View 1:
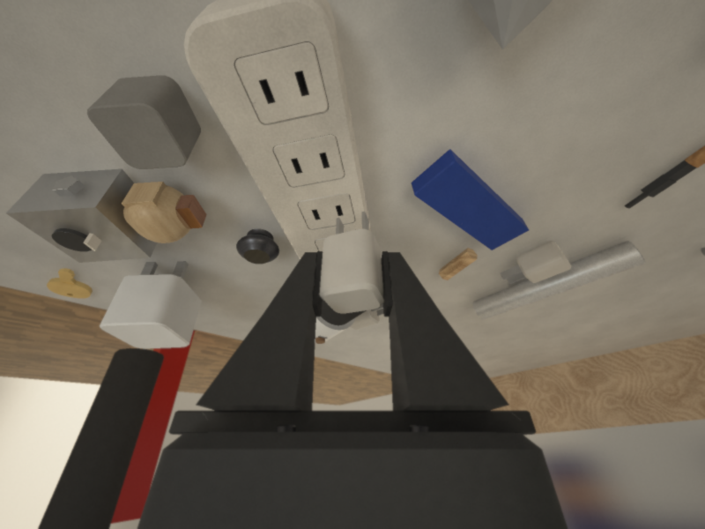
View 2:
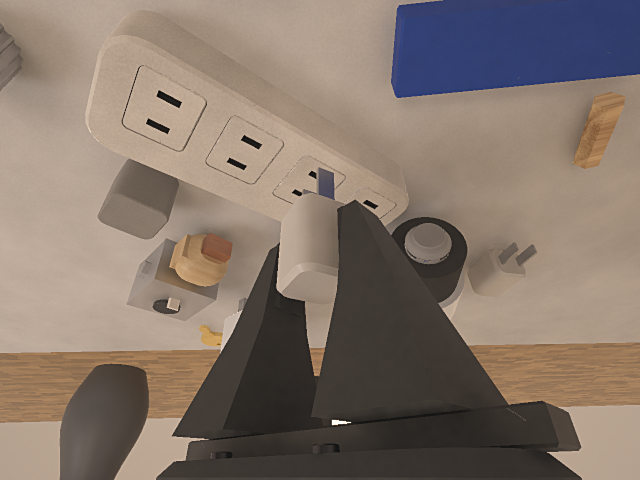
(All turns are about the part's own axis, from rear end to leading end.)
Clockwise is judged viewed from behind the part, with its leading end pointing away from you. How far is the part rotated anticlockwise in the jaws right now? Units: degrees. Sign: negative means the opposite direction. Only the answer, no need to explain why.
19
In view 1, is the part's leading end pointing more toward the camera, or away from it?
away
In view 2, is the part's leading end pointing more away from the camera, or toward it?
away
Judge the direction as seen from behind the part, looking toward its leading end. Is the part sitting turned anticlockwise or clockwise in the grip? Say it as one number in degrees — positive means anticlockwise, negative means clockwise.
19
